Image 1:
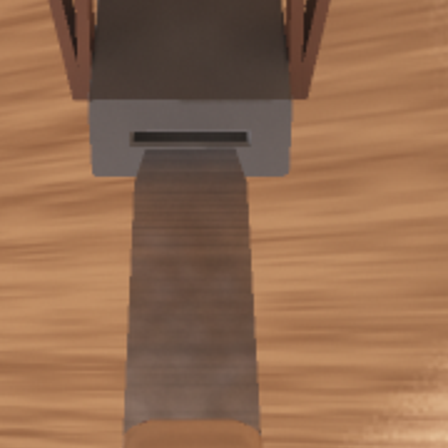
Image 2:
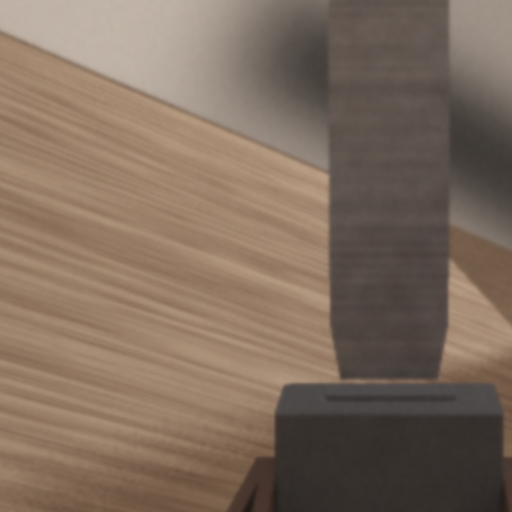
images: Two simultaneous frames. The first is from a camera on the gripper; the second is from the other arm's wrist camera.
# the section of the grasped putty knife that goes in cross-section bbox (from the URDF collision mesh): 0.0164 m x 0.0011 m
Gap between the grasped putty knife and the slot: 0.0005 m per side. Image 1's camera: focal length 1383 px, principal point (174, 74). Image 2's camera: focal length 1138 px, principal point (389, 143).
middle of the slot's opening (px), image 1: (190, 138)
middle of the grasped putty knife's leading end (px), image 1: (190, 150)
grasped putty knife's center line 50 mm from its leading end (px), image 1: (191, 415)
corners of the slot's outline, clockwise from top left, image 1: (133, 134), (247, 133), (247, 143), (133, 144)
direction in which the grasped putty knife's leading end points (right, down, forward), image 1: [0.01, -0.60, 0.80]
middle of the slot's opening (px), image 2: (389, 398)
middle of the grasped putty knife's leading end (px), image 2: (389, 379)
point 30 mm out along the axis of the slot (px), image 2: (389, 182)
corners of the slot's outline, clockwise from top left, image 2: (326, 396), (451, 396), (452, 400), (326, 400)
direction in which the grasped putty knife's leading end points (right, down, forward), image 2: [0.00, 1.00, 0.06]
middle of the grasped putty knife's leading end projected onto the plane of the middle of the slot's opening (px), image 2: (389, 398)
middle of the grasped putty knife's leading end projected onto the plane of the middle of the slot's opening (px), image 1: (190, 138)
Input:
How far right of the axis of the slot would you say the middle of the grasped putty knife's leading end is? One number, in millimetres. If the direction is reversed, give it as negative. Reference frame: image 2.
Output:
0.0
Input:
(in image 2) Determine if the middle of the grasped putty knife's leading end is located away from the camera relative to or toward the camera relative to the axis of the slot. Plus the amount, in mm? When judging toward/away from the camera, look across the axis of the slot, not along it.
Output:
0.0 mm
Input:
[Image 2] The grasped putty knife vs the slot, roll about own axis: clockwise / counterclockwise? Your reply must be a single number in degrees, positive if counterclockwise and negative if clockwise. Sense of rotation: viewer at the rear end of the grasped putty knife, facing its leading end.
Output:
0
